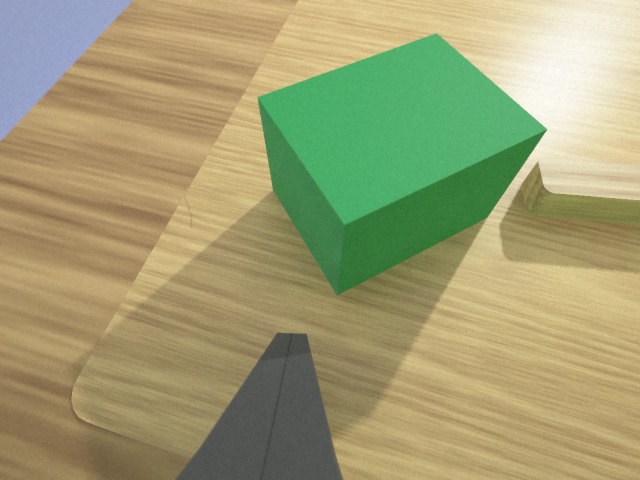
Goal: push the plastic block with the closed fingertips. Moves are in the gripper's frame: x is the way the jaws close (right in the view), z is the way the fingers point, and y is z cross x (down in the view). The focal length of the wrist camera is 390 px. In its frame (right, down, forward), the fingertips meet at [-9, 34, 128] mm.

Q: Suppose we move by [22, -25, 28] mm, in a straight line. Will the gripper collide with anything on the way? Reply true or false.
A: true

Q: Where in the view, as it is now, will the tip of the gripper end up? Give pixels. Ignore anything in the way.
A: [358, 246]

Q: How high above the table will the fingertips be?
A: 12 mm
